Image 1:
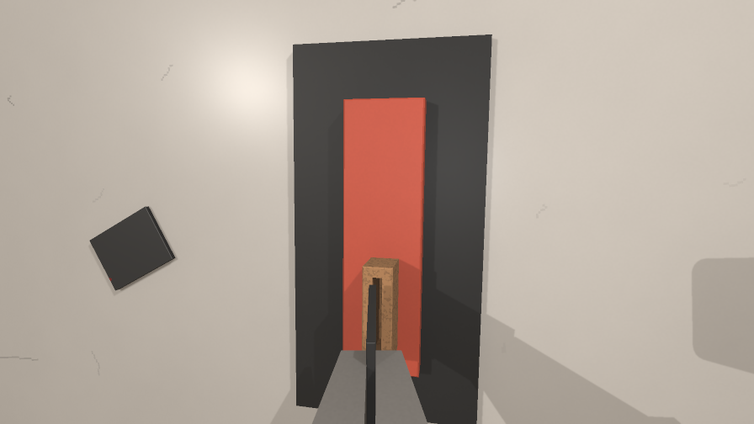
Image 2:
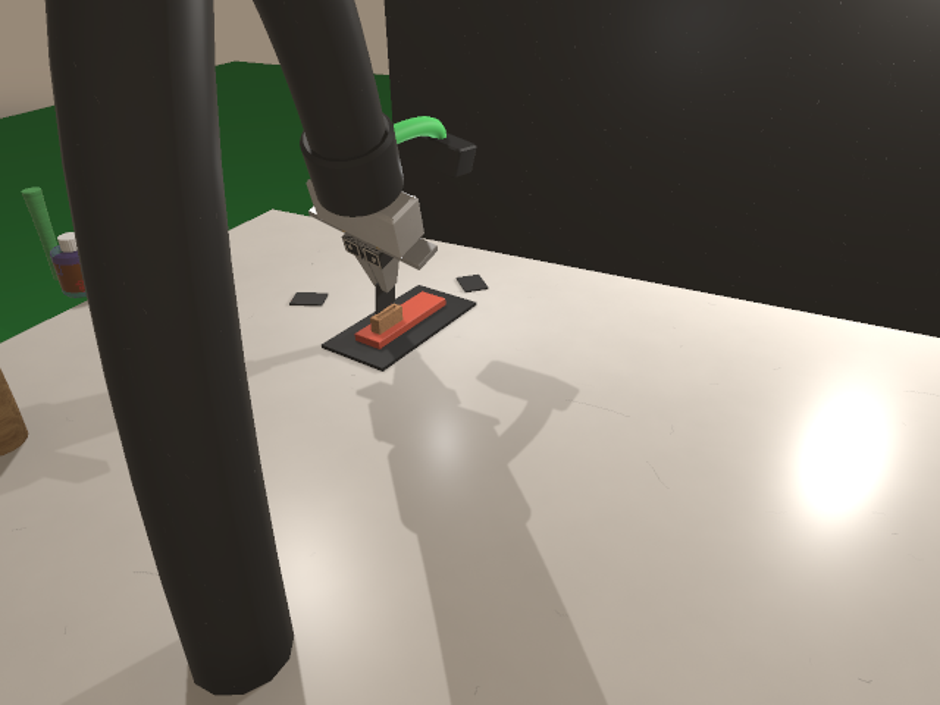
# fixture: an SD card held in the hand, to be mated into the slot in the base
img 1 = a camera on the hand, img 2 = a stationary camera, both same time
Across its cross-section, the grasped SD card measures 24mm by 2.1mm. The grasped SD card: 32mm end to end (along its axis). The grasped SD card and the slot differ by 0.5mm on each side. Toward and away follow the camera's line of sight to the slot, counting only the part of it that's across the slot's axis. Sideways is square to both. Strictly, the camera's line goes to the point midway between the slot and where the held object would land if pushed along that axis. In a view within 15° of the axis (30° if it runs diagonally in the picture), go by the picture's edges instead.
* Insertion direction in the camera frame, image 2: [0.01, 0.85, 0.53]
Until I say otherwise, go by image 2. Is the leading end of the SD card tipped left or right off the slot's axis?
Left
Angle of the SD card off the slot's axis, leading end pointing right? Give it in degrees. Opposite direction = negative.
-3
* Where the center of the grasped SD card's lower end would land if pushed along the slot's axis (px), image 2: [385, 311]
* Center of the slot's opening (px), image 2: [386, 311]
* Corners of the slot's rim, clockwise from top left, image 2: [375, 317], [394, 305], [396, 306], [378, 318]
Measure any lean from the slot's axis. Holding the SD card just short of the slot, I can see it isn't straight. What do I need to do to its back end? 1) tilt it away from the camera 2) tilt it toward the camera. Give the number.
1
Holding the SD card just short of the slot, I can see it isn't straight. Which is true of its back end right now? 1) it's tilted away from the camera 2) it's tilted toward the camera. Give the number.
2
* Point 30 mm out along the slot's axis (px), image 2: [383, 280]
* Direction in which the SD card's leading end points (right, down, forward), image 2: [-0.07, 0.72, 0.69]
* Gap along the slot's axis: 4.1 mm
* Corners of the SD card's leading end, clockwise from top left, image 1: [368, 284], [376, 284], [376, 357], [369, 357]
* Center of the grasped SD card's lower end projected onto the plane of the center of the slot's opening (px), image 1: [375, 316]
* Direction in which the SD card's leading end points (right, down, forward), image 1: [0.00, -0.22, 0.98]
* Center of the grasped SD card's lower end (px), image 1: [372, 321]
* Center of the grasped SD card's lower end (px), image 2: [385, 307]
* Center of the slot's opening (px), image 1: [376, 316]
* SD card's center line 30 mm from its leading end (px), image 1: [371, 385]
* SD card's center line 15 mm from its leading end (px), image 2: [385, 293]
